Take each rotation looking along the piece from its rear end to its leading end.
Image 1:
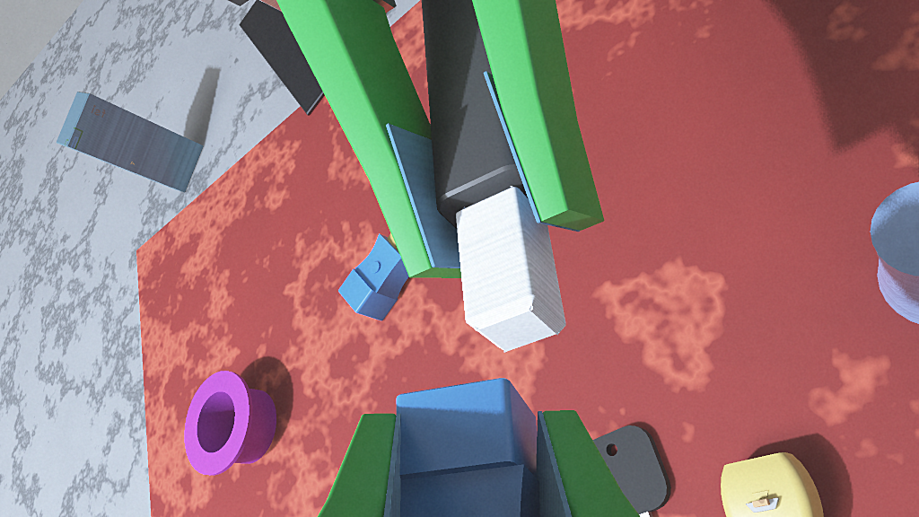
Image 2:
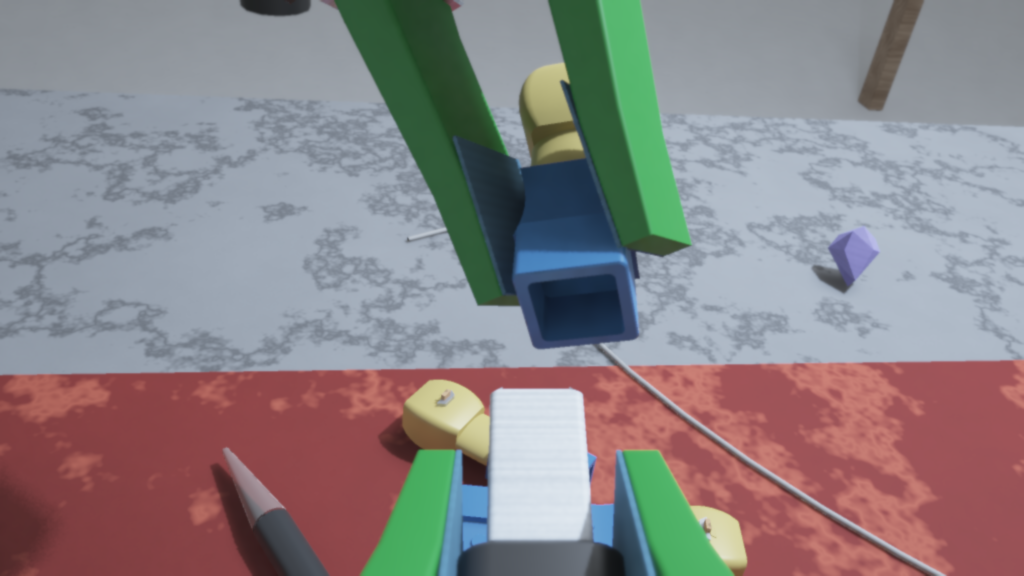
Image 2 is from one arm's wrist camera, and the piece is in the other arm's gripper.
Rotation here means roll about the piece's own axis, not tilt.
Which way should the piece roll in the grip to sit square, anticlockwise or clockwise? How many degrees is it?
19.8° clockwise
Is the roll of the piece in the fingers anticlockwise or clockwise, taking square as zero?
anticlockwise
